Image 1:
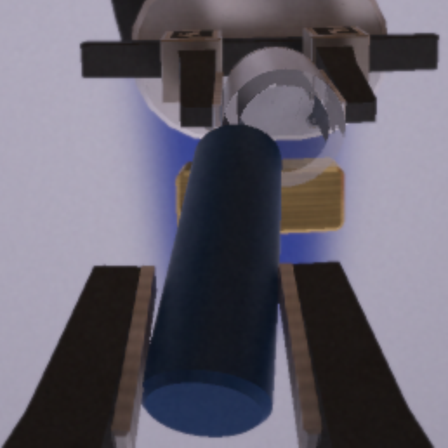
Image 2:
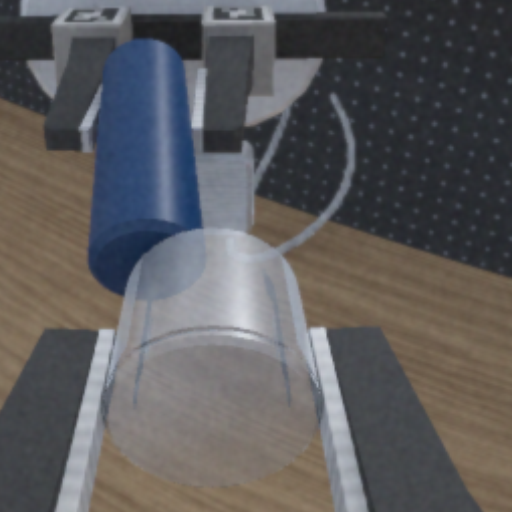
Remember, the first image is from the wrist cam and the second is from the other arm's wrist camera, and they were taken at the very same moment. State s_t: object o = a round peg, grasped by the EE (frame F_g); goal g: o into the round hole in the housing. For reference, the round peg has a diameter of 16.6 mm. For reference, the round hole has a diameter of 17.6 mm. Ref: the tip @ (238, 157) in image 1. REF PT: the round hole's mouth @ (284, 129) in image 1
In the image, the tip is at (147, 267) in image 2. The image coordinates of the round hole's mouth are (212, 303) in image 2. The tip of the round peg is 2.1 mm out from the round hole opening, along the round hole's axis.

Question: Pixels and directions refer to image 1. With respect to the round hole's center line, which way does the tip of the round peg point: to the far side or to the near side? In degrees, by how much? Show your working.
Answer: Tip at (238, 157)
50 mm back along its center line: (207, 384)
If it were straight, that would be at (243, 311)
The difference has a component of 78.1 px to the far side
At about 6.24 px/mm, that's 78.1 / 6.24 = 12.5 mm
Its tail end leans asin(12.5 / 50) = 14° that way, so its tip points to the near side
So: Near side, 14 deg
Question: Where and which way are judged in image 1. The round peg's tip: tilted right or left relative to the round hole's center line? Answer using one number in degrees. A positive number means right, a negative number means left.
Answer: 7
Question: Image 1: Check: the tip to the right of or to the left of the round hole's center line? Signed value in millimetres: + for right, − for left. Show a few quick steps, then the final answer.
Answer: Tip at (238, 157), round hole at (284, 129)
Gap along the axis ≈ 2.1 mm
Pushed straight in, it lands at (237, 153)
Its miss has a component of 49.5 px left
Scale that way ≈ 5.2 px/mm
Offset = 49.5 / 5.2 = 9.5 mm
So: -9.5
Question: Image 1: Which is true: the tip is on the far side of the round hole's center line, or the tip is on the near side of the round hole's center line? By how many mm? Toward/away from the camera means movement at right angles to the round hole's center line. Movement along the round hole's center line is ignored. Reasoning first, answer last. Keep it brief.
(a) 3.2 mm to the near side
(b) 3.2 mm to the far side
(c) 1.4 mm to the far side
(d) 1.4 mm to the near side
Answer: Image 1: tip at (238, 157), round hole at (284, 129)
Image 2: tip at (147, 267), round hole at (212, 303)
Let g be the gap along the axis, d the offset away from image 1's camera, and s the offset to the right in image 1
s ≈ -9.5 mm
In image 1 it looks 2.5 mm out along the axis: 0.33 g + 0.94 d + 0.12 s = 2.5
In image 2 it looks 4.9 mm out along the axis: 0.56 g + 0.82 d - 0.13 s = 4.9
Solving: g = 1.8 mm, d = 3.2 mm
So: b
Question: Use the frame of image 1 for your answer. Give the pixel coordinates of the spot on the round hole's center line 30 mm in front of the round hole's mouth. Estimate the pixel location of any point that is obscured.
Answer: (302, 194)
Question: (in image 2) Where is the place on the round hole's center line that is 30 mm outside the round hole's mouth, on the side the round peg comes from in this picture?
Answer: (211, 209)
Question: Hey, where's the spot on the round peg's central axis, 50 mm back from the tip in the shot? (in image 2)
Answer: (144, 83)
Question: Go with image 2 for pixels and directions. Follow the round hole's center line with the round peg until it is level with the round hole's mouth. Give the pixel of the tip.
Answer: (145, 275)
